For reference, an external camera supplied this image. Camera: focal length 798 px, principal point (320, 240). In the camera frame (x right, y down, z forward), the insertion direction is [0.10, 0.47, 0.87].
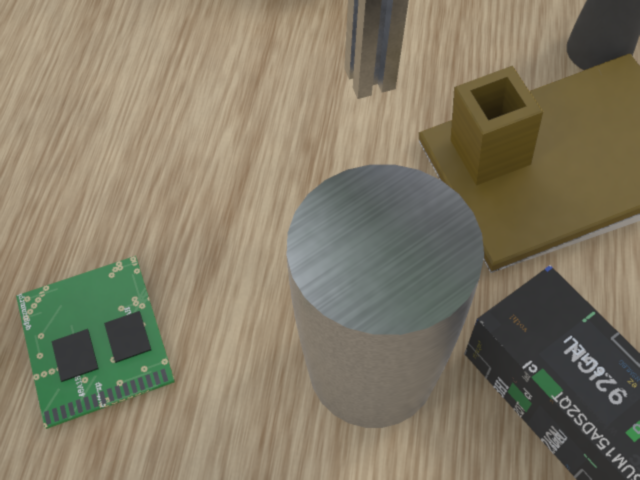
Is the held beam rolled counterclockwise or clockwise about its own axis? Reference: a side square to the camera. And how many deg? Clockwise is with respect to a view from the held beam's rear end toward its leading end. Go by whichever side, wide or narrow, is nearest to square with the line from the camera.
24 degrees counterclockwise
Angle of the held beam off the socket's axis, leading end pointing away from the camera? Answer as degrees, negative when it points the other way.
1
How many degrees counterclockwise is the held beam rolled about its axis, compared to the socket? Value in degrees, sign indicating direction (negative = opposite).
-2
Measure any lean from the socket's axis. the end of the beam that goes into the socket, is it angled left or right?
left
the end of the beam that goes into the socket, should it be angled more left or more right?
right
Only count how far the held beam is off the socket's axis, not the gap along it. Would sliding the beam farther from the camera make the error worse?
No
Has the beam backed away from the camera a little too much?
No
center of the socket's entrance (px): (498, 98)
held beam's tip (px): (369, 78)
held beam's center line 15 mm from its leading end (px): (373, 38)
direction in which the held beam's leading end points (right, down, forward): [-0.01, 0.45, 0.89]
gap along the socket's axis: 14.5 mm
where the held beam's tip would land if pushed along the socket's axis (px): (372, 114)
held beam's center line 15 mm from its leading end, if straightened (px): (366, 36)
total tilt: 7 degrees
